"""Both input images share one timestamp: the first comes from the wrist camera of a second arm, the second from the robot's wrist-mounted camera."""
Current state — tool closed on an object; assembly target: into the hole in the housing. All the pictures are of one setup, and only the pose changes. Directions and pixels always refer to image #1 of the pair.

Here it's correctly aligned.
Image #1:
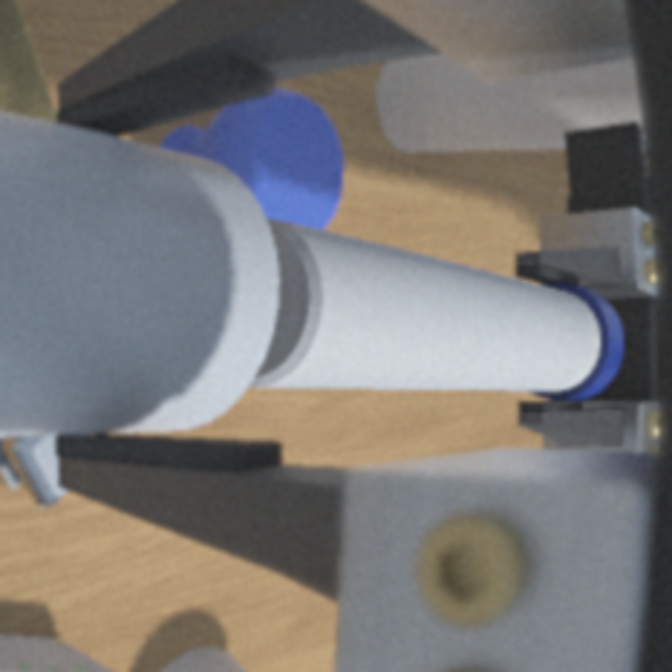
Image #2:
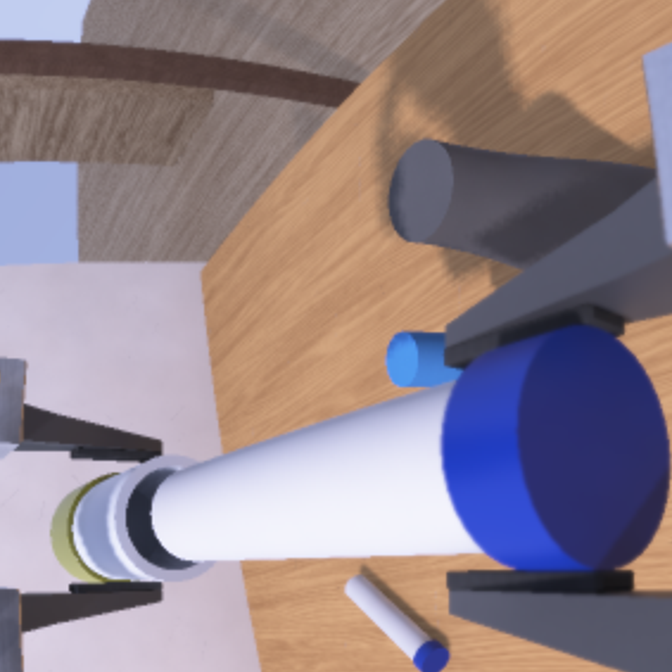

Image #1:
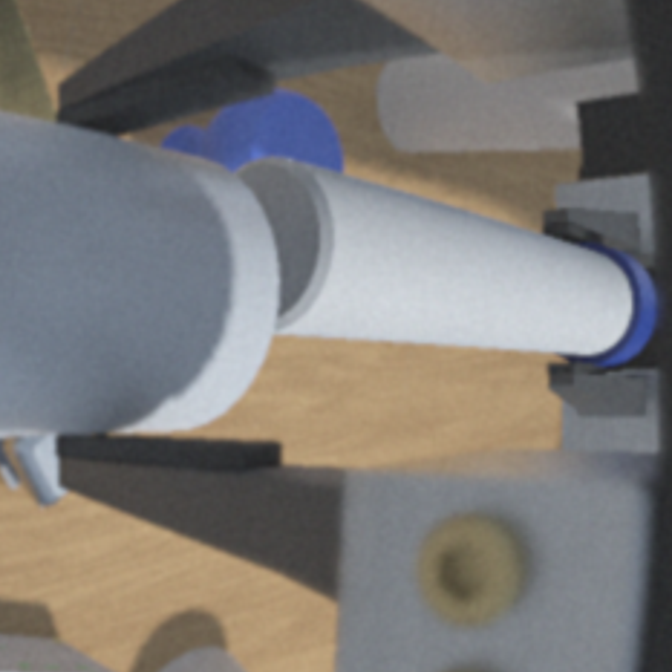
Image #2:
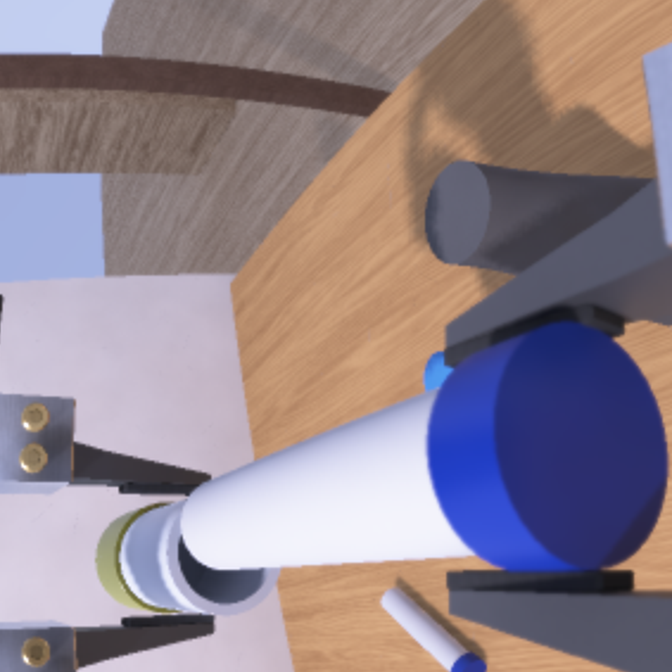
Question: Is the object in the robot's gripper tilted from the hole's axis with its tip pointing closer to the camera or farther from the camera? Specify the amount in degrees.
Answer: Farther, 2 degrees

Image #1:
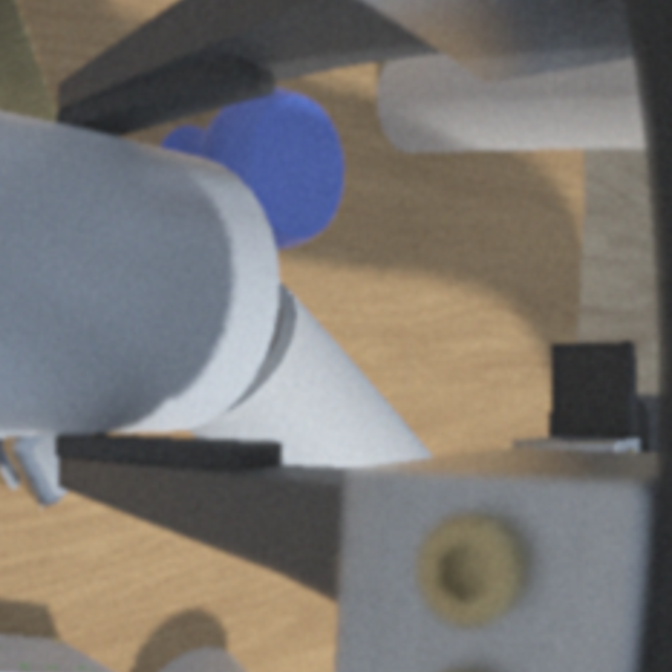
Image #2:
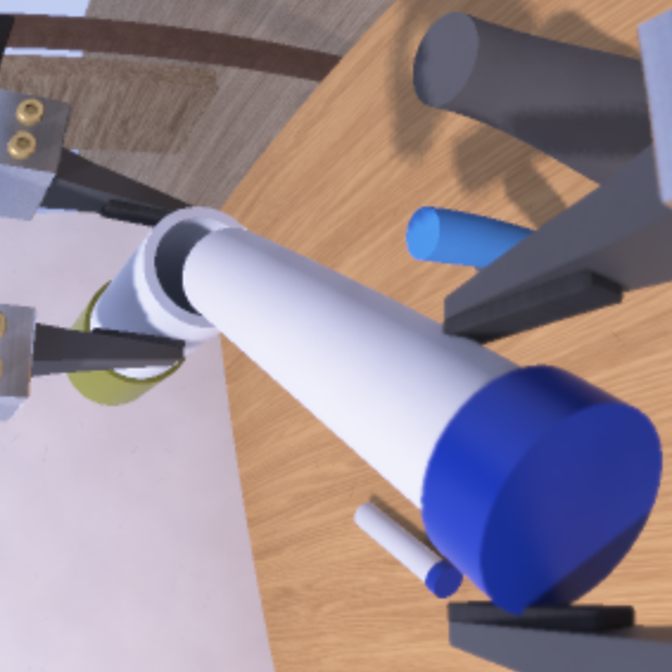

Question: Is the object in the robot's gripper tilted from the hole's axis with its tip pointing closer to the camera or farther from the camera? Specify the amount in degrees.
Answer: Farther, 5 degrees
